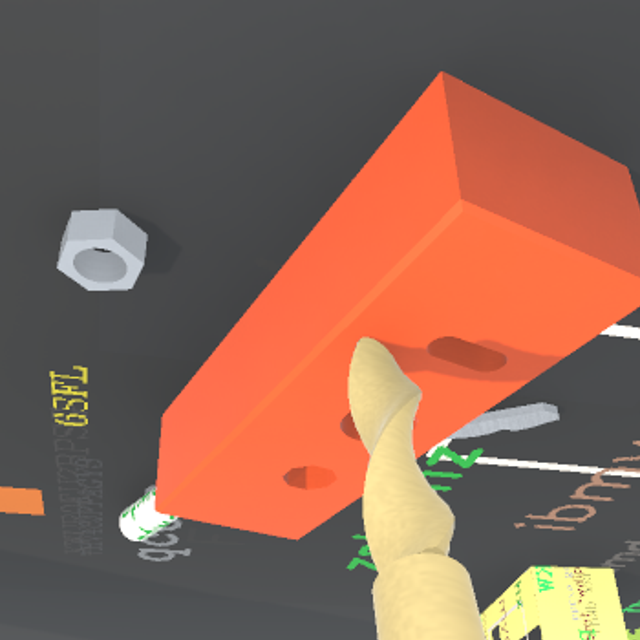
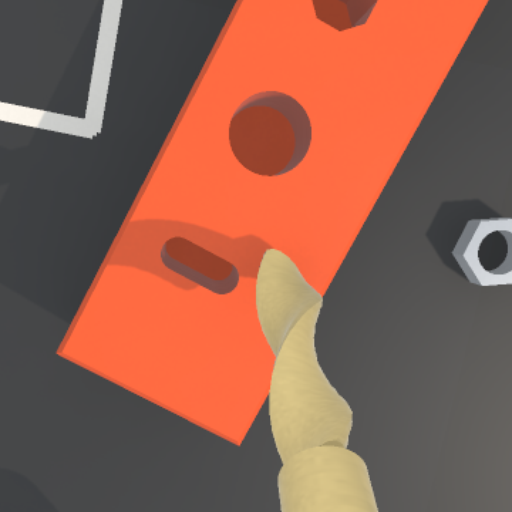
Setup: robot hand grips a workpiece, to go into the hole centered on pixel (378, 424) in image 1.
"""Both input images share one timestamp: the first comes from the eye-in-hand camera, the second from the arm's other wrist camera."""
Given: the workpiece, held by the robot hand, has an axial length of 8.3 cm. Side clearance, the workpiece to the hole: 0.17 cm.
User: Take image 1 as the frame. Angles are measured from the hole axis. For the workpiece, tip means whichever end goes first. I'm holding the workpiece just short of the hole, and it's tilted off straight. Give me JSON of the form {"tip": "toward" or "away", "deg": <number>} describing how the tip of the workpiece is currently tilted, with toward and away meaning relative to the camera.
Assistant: {"tip": "away", "deg": 24.9}

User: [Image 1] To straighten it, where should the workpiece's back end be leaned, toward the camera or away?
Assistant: It should be leaned away from the camera.

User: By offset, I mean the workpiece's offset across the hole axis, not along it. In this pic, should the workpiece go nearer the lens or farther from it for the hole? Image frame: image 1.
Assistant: Farther

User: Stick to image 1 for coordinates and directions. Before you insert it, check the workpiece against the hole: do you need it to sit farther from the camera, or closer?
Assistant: Farther

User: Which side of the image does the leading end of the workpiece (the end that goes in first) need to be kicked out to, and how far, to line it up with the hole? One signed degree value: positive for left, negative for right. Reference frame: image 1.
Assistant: -3.4°
